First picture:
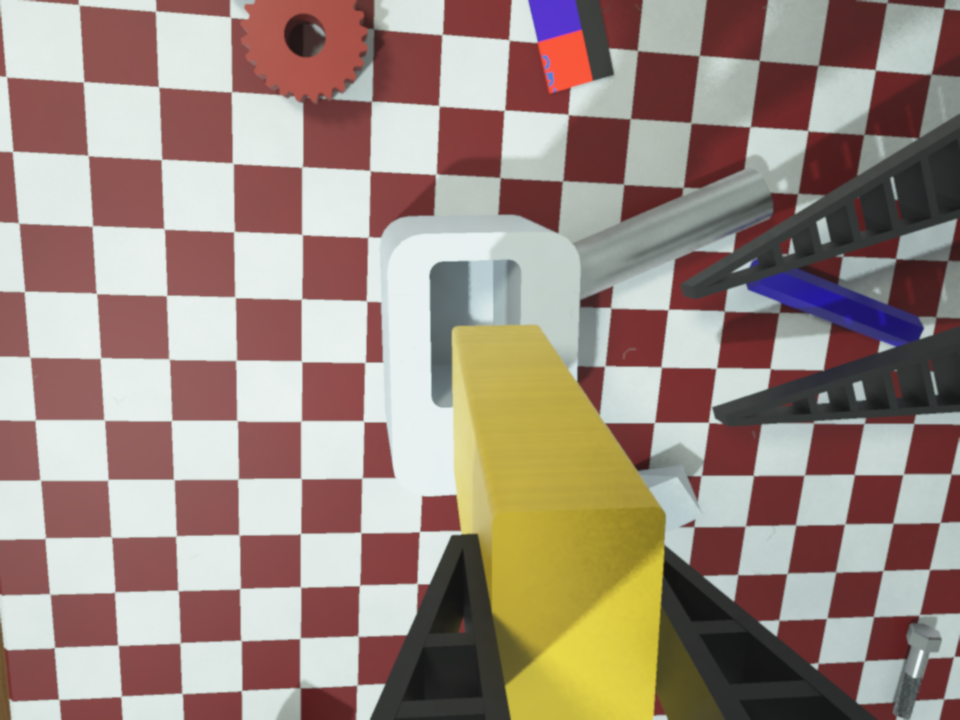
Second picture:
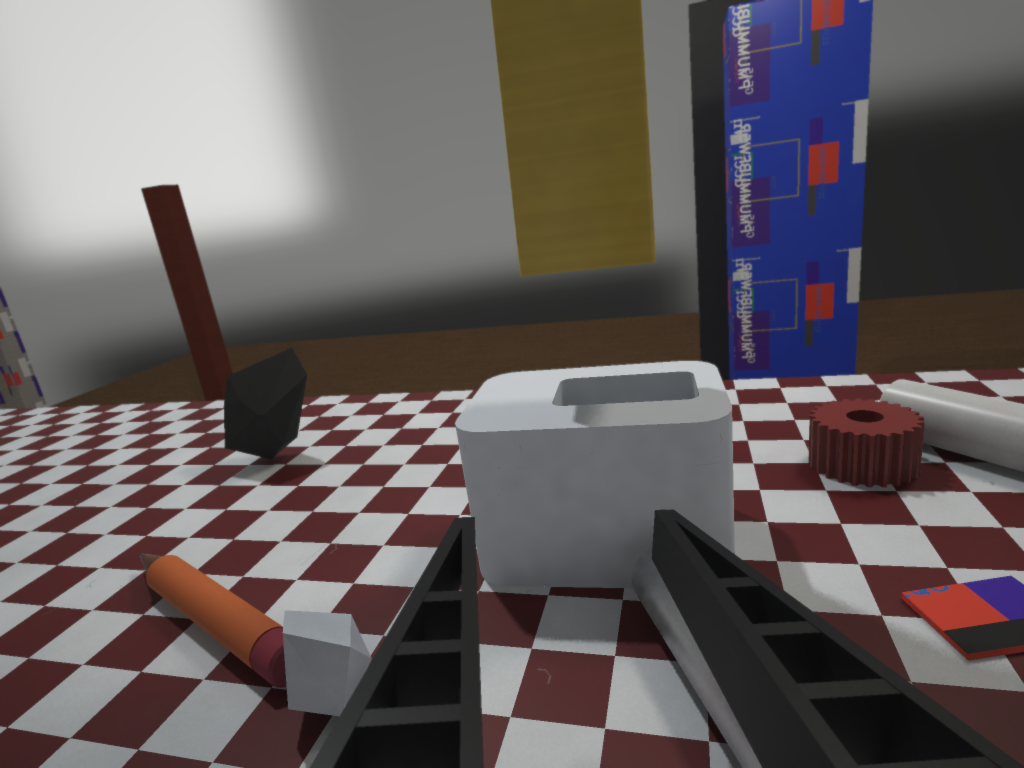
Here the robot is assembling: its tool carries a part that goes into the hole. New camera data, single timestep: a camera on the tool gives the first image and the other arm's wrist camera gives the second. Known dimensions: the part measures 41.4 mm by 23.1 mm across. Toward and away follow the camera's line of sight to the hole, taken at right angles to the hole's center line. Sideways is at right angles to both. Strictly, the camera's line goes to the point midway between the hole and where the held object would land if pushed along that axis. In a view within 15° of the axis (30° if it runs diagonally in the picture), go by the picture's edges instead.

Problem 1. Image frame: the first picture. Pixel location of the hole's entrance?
(475, 335)
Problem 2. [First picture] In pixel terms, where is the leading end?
(496, 401)
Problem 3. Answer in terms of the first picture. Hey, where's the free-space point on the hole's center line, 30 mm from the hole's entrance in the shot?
(492, 360)
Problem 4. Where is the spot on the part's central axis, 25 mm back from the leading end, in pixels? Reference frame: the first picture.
(507, 434)
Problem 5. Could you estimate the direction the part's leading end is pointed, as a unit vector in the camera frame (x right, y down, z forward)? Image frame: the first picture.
[-0.07, -0.27, 0.96]
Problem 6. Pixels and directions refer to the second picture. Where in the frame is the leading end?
(589, 267)
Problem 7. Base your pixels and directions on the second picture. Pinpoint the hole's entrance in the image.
(624, 388)
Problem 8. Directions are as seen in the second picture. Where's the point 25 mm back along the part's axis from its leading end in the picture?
(582, 186)
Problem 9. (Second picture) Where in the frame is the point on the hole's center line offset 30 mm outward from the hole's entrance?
(617, 300)
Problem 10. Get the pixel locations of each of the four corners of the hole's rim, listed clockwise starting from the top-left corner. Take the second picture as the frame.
(561, 379), (693, 370), (700, 398), (550, 406)
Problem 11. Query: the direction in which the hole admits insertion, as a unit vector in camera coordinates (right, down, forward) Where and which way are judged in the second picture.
[0.13, 0.94, 0.31]
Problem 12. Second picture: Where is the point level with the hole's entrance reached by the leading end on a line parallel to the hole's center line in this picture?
(600, 388)
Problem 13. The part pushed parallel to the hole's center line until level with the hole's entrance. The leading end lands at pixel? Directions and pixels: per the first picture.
(472, 360)
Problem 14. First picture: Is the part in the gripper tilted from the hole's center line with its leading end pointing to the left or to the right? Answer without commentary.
Right
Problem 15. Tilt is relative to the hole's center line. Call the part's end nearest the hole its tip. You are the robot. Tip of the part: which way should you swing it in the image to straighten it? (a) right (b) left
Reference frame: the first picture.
b
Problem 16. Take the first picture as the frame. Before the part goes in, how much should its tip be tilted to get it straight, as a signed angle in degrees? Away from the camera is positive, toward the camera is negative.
-2°
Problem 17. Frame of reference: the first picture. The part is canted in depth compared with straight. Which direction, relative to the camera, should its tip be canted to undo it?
Toward the camera
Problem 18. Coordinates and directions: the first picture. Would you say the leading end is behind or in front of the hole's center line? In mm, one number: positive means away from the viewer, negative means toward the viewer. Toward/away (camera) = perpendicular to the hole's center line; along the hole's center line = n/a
6.6
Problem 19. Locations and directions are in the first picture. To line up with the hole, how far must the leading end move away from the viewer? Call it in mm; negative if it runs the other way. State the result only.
-6.6
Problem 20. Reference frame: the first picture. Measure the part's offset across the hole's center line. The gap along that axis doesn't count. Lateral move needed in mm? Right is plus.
4.9 mm
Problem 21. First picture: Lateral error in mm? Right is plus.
-4.9 mm
